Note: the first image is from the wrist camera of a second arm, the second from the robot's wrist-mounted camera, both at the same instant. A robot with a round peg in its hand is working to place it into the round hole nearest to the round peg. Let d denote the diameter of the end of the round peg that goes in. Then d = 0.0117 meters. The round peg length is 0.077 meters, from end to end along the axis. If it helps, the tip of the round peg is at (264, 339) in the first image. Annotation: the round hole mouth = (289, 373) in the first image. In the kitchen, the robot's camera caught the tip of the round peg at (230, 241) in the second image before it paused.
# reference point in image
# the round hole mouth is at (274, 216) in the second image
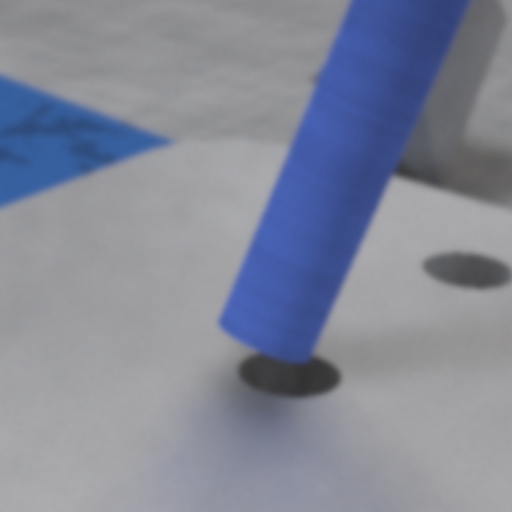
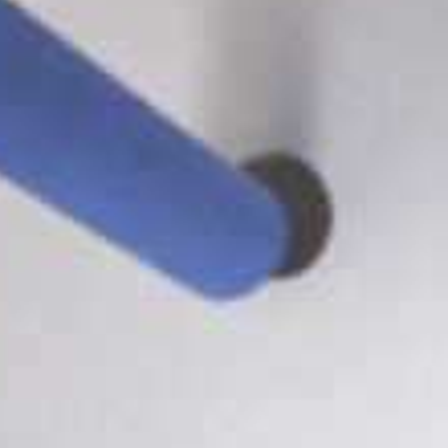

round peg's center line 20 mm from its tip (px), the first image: (334, 175)
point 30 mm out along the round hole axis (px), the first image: (322, 117)
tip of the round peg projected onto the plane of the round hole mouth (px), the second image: (246, 240)
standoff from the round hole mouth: 3.4 mm
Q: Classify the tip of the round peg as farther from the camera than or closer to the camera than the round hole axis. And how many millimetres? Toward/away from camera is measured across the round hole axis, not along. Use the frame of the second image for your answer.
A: 3.0 mm farther
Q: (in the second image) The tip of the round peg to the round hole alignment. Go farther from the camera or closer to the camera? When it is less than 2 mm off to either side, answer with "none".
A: closer
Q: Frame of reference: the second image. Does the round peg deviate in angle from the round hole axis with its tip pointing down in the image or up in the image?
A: down
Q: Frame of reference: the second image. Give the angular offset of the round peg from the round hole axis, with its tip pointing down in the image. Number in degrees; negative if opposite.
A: +19
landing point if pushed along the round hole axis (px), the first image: (261, 365)
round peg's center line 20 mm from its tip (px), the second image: (126, 171)
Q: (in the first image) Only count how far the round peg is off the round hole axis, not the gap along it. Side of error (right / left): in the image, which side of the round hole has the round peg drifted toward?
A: Left
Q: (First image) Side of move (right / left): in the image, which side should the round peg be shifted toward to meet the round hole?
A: Right
